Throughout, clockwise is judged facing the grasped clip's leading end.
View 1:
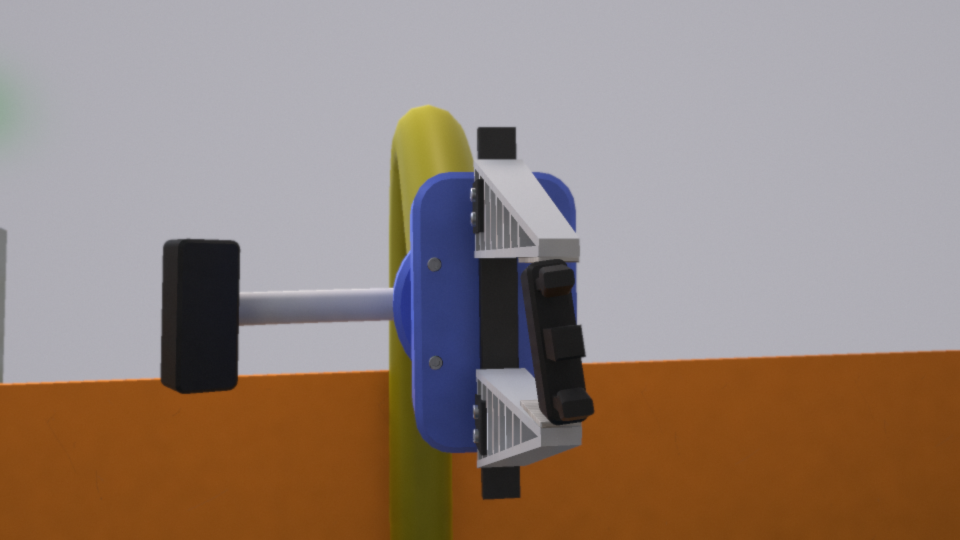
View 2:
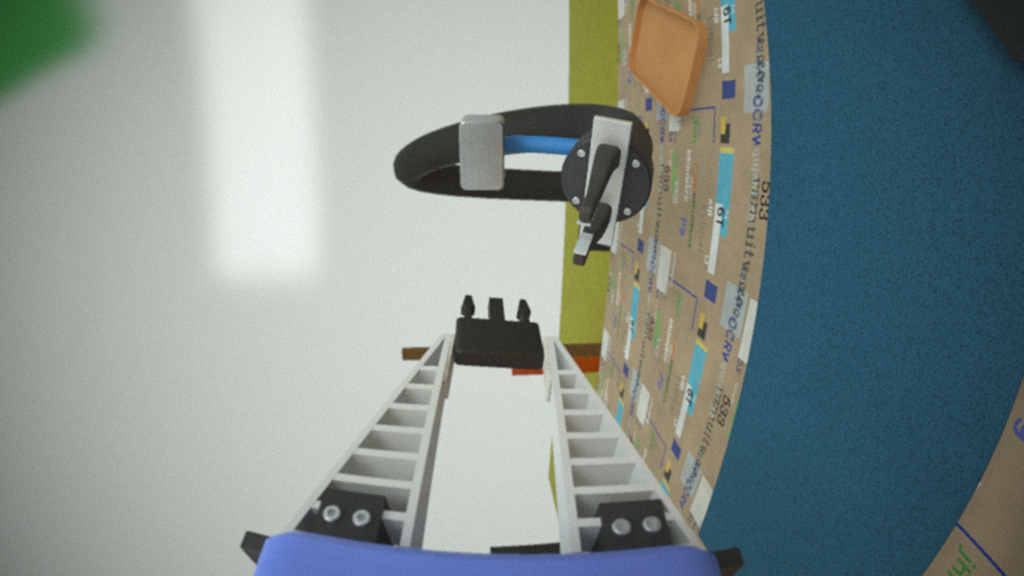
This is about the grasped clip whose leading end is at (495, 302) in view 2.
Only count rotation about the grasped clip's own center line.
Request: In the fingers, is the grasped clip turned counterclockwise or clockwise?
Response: Counterclockwise
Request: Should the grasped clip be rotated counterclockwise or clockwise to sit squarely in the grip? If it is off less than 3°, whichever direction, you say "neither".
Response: Clockwise
